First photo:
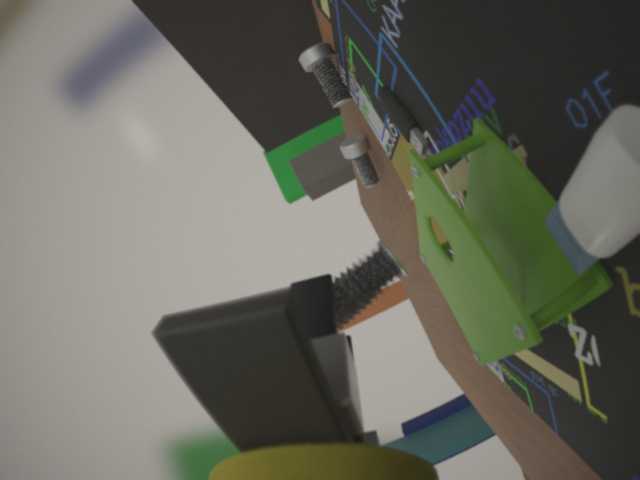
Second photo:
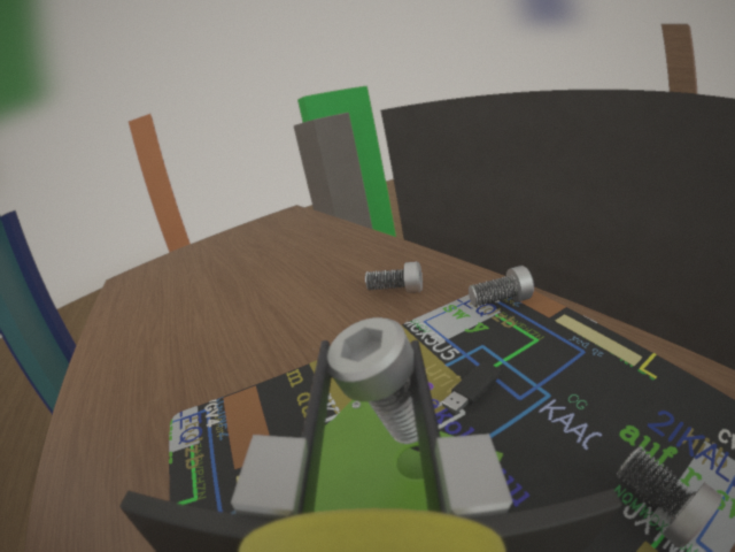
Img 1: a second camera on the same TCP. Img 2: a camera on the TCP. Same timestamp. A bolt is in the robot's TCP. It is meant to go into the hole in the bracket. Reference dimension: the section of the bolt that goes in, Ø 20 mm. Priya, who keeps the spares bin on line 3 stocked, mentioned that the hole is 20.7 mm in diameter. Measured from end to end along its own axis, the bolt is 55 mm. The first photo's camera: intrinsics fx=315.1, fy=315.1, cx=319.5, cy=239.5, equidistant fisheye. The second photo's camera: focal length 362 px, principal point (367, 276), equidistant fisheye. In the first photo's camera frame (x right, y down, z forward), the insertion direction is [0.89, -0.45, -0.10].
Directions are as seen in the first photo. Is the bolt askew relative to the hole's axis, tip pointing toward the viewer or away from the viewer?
toward
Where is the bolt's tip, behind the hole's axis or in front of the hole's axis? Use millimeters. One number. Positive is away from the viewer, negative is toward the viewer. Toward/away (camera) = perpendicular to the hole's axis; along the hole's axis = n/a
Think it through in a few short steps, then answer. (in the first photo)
The first photo: tip at (394, 256), hole at (439, 240)
The second photo: tip at (411, 426), hole at (417, 460)
Let g be the gap along the axis, d the offset away from the first photo's camera, and s the offset downward in the first photo
s ≈ -2.6 mm
In the first photo it looks 20.0 mm out along the axis: 0.97 g + 0.24 d = 20.0
In the second photo it looks 16.1 mm out along the axis: 0.57 g + 0.73 d - 0.37 s = 16.1
Solving: g = 19.2 mm, d = 5.7 mm
So: +5.7
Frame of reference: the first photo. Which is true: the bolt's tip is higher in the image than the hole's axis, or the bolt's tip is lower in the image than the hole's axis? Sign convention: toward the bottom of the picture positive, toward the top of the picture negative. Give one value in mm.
-2.6
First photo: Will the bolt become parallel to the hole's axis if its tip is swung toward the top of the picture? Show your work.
Tip at (394, 256)
30 mm back along its center line: (339, 302)
If it were straight, that would be at (330, 288)
The difference has a component of 15.9 px toward the bottom of the picture
At about 2.35 px/mm, that's 15.9 / 2.35 = 6.8 mm
Its tail end leans asin(6.8 / 30) = 13° that way, so its tip points toward the top of the picture
So: no
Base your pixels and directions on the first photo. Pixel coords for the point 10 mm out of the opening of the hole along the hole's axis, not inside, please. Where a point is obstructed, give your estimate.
(418, 251)
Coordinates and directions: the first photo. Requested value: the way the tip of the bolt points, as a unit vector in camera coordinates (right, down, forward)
[0.76, -0.64, -0.09]
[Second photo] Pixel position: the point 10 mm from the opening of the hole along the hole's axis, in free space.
(415, 448)
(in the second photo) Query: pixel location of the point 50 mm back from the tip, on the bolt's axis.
(367, 353)
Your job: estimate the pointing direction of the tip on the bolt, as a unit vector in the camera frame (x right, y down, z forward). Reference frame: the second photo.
[0.39, 0.79, 0.47]
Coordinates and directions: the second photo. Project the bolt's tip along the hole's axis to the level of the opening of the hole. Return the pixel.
(415, 450)
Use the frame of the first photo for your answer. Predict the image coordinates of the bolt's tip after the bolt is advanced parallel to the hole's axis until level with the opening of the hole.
(433, 236)
